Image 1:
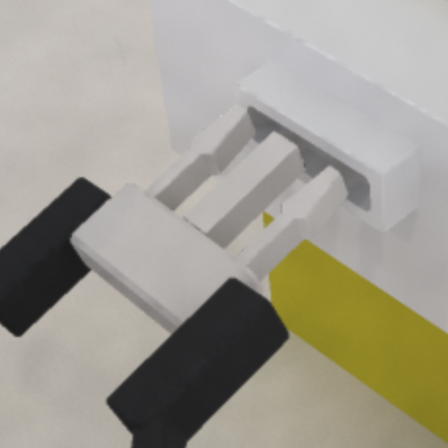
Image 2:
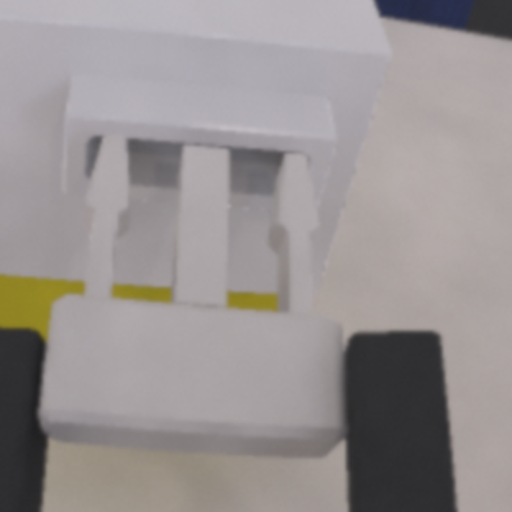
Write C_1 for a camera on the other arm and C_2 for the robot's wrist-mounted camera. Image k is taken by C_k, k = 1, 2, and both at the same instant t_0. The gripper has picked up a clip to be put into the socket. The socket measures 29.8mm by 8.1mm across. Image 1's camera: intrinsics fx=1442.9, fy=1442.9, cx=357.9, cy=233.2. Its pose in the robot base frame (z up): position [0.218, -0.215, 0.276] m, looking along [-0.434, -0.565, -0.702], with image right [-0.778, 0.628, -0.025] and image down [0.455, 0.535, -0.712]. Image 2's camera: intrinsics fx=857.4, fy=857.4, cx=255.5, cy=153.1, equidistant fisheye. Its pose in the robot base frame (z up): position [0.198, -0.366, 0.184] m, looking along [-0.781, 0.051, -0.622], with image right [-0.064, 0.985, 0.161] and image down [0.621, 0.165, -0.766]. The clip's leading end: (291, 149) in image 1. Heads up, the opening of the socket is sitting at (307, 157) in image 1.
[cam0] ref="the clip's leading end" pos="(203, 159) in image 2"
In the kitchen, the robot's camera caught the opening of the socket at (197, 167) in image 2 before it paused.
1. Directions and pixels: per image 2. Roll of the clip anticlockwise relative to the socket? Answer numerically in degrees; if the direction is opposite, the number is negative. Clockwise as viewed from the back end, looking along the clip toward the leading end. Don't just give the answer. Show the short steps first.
Across its leading end, its midline runs from (103, 149) to (302, 169)
Matched to the socket, that would run from (103, 149) to (302, 169)
So it's rolled about 0°
Final answer: 0

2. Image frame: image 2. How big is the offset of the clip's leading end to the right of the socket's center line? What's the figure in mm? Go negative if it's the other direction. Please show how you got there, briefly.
Leading end at (203, 159), socket at (197, 167)
Gap along the axis ≈ 3.7 mm
Pushed straight in, it lands at (202, 141)
Its miss has a component of 6.3 px to the right
Scale that way ≈ 7.62 px/mm
Offset = 6.3 / 7.62 = 0.8 mm
Final answer: 0.8

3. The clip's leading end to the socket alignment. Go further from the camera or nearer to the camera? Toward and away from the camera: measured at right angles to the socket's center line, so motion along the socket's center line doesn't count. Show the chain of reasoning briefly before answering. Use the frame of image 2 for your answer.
Image 2: leading end at (203, 159), socket at (197, 167)
Image 1: leading end at (291, 149), socket at (307, 157)
Let g be the gap along the axis, d the offset away from image 2's camera, and s the offset to the right in image 2
s ≈ 0.8 mm
In image 2 it looks -1.0 mm out along the axis: 0.65 g + 0.76 d = -1.0
In image 1 it looks -2.7 mm across the axis (down is positive): 0.74 d + 0.67 s = -2.7
Solving: g = 3.6 mm, d = -4.4 mm
Final answer: Further

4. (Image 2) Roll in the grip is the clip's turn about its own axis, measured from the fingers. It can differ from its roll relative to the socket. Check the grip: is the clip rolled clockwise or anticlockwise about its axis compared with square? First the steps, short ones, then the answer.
Across its leading end, its midline runs from (103, 149) to (302, 169)
Square in the fingers, that would run from (104, 159) to (304, 159)
So it's rolled about 10° clockwise
Final answer: Clockwise

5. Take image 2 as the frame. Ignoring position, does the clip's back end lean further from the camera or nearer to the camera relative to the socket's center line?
Further

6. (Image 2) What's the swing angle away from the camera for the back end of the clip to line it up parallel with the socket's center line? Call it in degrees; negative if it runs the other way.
-15
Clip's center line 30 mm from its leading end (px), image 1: (164, 270)
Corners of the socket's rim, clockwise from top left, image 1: (246, 102), (370, 179), (370, 214), (249, 137)
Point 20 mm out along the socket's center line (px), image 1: (222, 217)
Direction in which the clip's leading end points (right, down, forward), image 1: [0.68, -0.68, 0.29]
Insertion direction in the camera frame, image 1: [0.69, -0.52, 0.50]
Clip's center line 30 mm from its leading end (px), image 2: (194, 384)
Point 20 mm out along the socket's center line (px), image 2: (200, 279)
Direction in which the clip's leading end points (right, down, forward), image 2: [0.00, -0.81, 0.59]
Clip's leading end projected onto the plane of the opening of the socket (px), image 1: (306, 138)

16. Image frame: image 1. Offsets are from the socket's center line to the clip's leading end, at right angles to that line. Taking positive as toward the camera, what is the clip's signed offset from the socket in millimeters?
+3.6 mm

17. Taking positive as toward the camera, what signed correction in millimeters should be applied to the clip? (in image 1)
-3.6 mm
